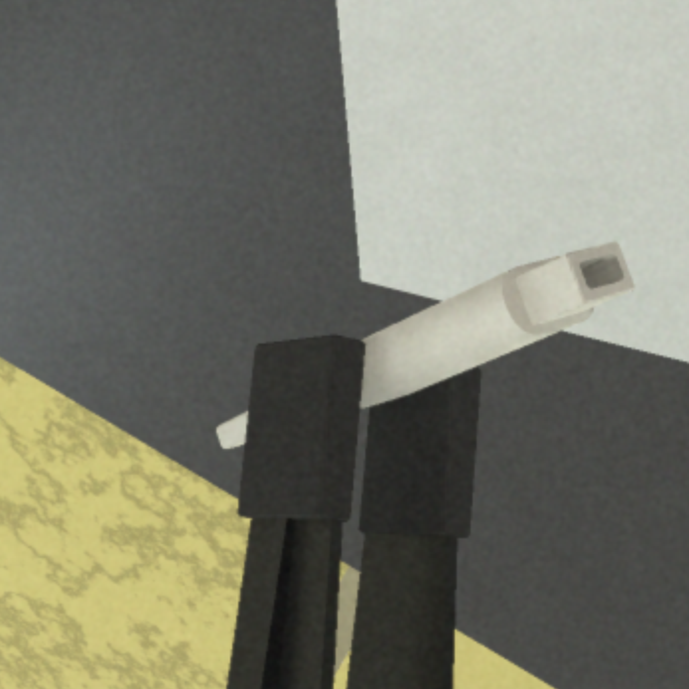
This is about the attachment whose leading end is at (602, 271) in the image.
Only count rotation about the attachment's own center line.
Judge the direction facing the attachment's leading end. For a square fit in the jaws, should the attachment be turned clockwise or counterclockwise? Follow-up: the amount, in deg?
clockwise, 21°
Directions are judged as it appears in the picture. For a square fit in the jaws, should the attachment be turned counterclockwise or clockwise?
clockwise
